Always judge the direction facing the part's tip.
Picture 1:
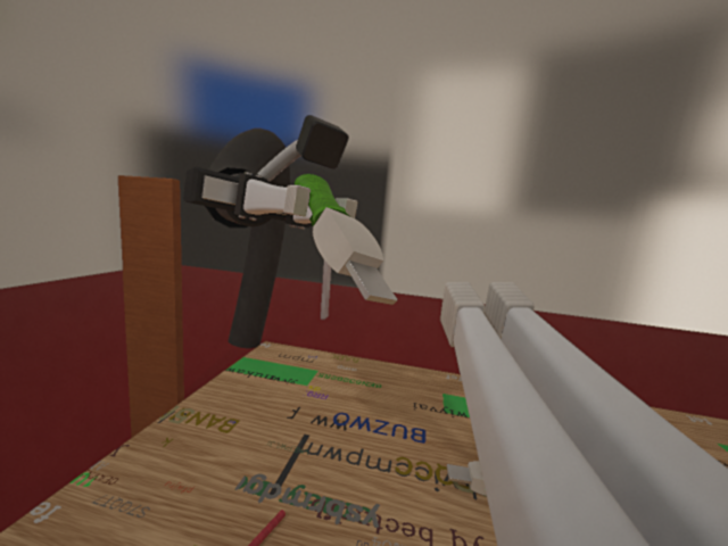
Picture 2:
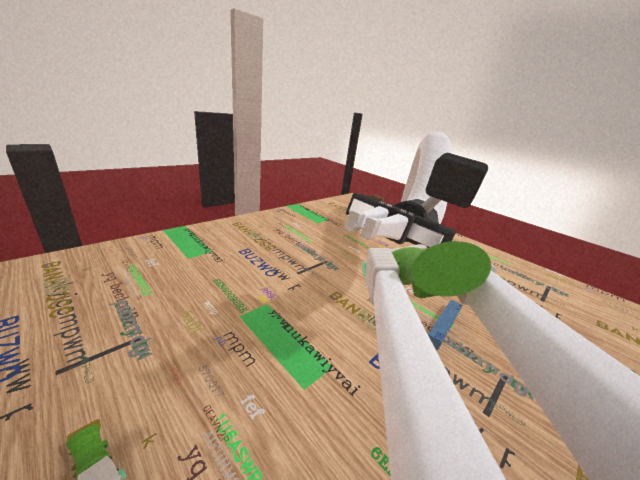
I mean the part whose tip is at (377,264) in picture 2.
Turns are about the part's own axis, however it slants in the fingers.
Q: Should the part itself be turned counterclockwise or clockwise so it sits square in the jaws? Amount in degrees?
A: counterclockwise, 9.3°
